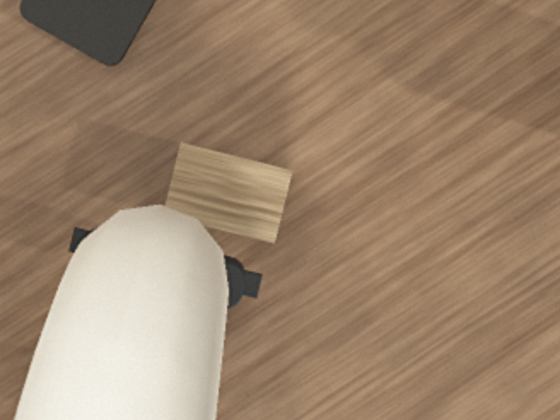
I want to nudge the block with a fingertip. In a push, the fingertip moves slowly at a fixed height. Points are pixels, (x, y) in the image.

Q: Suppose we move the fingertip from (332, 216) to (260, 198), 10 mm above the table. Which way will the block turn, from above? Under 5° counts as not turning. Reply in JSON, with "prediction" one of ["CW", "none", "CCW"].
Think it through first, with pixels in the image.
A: In the image, it goes mostly left.
The center of mass is at (227, 192).
The push's line passes through the center of mass.
Pushing left, through the center of mass, slides it with almost no turn.
Answer: {"prediction": "none"}
